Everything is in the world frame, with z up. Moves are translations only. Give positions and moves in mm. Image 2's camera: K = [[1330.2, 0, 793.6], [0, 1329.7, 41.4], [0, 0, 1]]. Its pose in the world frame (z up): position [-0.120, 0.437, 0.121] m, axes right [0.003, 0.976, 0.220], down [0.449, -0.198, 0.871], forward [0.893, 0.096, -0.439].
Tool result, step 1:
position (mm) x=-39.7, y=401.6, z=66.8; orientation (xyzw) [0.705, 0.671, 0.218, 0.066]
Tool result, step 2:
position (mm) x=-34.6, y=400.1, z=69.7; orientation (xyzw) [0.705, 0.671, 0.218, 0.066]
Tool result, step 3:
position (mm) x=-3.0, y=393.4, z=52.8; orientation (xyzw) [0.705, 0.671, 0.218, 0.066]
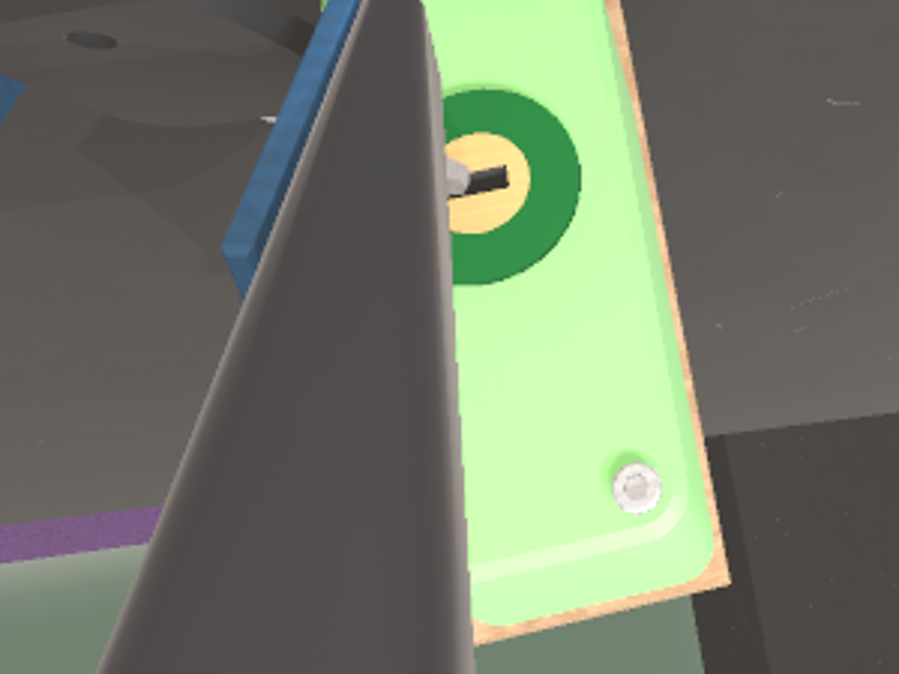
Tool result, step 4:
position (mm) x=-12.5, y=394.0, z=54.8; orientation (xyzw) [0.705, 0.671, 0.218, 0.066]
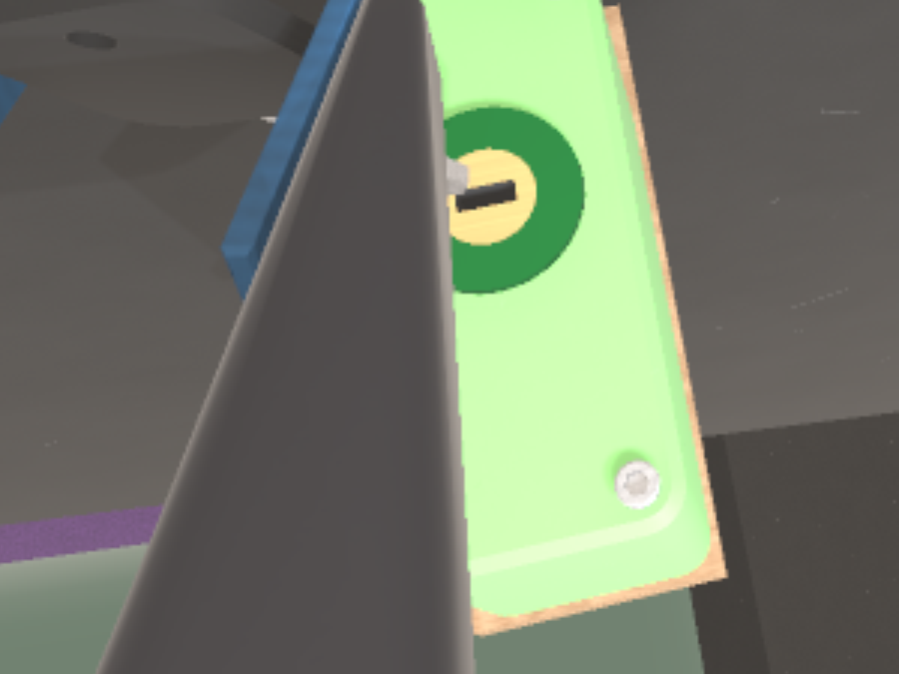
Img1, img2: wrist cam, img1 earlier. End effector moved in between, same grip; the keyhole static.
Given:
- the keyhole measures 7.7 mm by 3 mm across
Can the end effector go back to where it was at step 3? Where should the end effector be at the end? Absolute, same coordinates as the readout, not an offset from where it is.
x=-3.0, y=393.4, z=52.8
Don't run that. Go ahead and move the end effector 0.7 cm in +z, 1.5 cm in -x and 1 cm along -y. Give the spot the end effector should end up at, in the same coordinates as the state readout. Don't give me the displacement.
x=-27.5, y=384.0, z=61.8
